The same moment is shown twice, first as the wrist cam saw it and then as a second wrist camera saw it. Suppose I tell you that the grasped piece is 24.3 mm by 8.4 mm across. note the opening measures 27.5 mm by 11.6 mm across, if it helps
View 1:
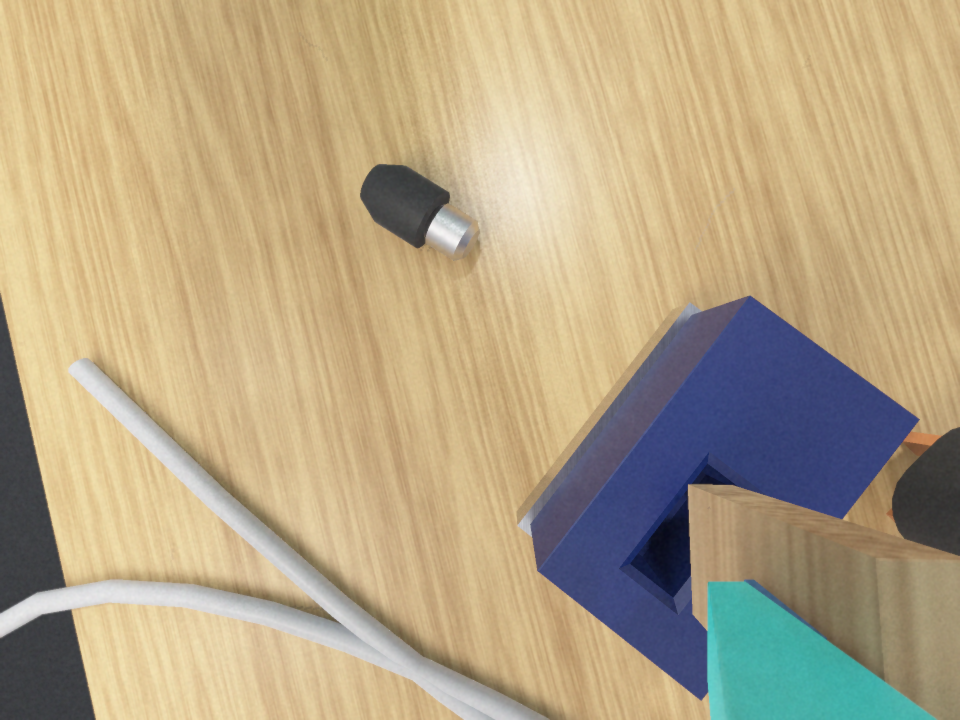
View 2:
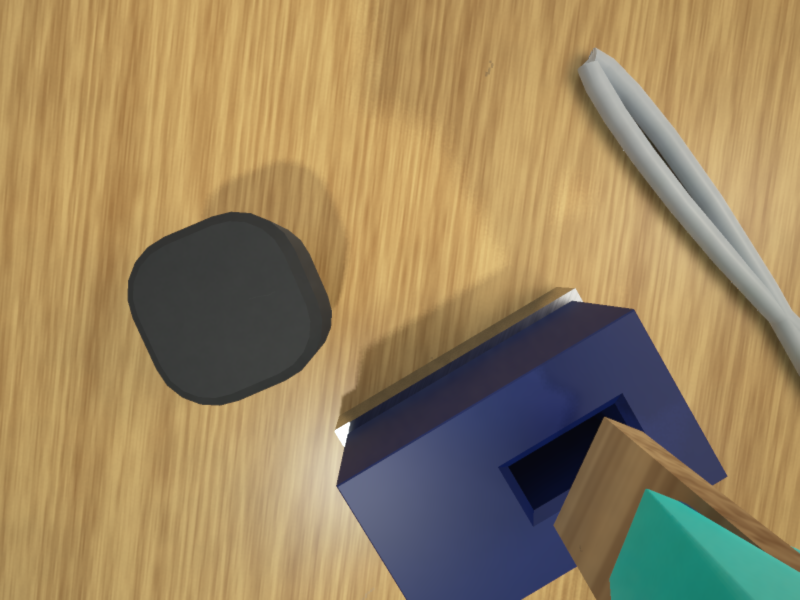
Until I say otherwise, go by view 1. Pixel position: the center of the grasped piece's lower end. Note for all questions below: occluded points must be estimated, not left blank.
(712, 548)
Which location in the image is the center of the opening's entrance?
(693, 533)
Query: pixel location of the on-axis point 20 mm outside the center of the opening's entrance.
(734, 567)
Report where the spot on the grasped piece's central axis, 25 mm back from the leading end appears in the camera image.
(773, 590)
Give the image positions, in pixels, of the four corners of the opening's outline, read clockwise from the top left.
(711, 464), (756, 499), (676, 601), (632, 567)
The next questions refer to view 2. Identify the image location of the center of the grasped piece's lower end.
(597, 478)
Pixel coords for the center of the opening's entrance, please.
(577, 460)
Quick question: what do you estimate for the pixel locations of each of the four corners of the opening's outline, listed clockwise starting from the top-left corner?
(510, 470), (618, 405), (644, 450), (536, 514)
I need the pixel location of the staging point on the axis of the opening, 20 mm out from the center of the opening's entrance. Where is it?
(620, 500)
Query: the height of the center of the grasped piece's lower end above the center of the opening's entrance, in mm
10.1
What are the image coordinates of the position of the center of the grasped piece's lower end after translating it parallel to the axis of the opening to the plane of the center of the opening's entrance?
(577, 460)
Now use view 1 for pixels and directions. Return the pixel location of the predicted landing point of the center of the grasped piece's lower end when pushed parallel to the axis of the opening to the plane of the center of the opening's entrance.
(693, 533)
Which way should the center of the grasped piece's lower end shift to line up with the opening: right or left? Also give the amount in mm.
0.0 mm
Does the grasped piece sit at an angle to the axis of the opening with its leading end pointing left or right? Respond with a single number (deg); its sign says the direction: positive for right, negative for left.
1
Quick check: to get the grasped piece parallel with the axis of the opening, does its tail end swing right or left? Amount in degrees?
1 deg right
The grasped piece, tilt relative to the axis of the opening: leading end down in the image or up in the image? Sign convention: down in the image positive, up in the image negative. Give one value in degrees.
5
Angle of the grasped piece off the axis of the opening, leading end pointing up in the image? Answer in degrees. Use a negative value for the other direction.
-5
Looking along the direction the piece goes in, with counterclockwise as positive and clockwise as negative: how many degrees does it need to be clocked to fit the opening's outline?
-38°
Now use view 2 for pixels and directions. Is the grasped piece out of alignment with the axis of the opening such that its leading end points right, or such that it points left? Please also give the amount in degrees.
0 deg
